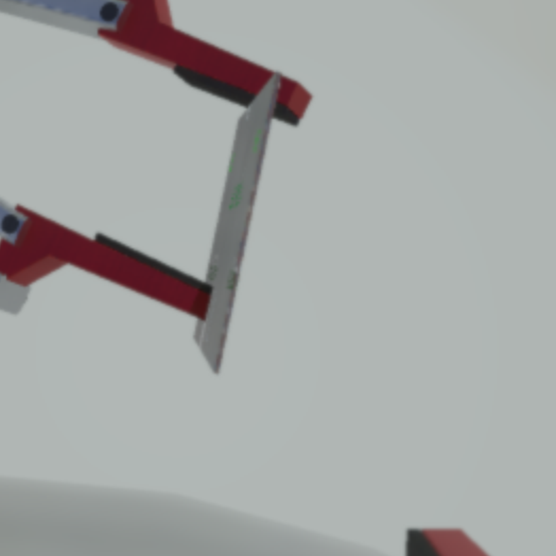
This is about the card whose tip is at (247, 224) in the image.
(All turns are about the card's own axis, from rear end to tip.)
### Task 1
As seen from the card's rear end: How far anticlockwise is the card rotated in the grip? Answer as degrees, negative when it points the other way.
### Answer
-14

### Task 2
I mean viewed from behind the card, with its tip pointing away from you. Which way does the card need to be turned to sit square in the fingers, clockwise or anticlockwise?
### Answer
anticlockwise
